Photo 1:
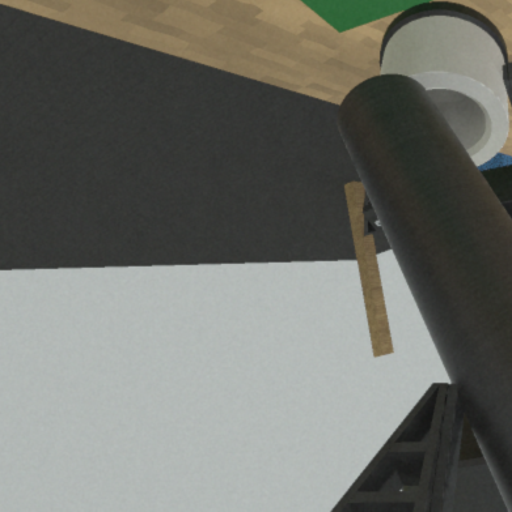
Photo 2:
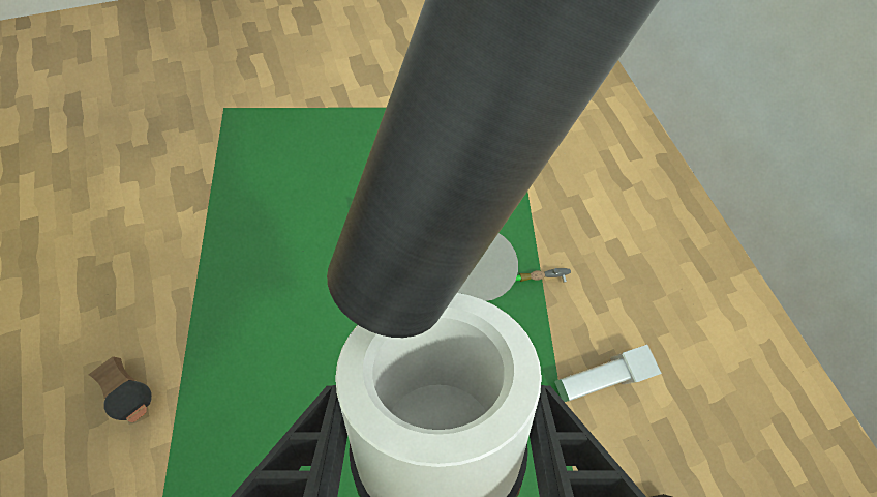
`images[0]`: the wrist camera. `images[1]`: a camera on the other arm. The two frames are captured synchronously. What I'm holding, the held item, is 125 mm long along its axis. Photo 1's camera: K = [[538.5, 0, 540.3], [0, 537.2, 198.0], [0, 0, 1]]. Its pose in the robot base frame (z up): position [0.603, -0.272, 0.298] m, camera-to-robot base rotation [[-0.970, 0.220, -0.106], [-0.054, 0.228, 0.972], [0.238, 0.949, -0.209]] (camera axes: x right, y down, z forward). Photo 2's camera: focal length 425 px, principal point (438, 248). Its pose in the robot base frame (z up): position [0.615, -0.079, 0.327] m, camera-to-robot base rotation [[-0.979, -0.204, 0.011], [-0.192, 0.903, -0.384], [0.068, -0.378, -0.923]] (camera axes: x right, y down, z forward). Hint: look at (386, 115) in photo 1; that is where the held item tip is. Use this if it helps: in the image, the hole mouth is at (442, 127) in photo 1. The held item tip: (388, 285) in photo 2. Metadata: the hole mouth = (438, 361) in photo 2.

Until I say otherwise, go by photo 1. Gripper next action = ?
Tilt the held item's tail end 23° left and 7° to the far side, pivoting on its tip. Move the held item 18 mm right and 10 mm to the far side. Then slide it straight in.
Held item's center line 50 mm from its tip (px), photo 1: (445, 222)
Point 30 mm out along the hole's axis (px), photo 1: (439, 191)
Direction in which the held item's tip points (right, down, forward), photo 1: [-0.48, -0.65, 0.59]
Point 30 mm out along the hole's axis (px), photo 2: (438, 262)
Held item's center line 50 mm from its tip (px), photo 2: (480, 106)
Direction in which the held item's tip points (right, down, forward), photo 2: [-0.40, 0.68, 0.62]
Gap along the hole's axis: 8 mm
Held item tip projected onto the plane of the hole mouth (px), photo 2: (390, 308)
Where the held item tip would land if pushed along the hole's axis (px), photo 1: (388, 98)
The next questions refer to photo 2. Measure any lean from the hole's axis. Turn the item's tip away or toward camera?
toward
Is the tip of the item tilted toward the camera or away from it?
away
